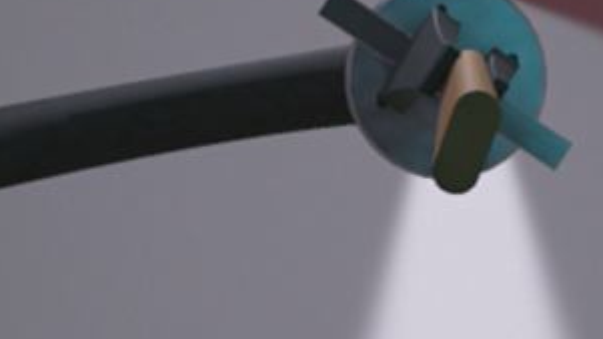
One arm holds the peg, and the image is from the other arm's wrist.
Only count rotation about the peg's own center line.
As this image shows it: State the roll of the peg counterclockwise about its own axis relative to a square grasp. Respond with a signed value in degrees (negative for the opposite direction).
14

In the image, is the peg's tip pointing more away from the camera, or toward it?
toward

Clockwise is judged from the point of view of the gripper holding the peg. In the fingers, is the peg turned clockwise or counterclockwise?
clockwise

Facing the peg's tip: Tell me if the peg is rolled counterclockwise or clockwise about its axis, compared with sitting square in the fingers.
counterclockwise
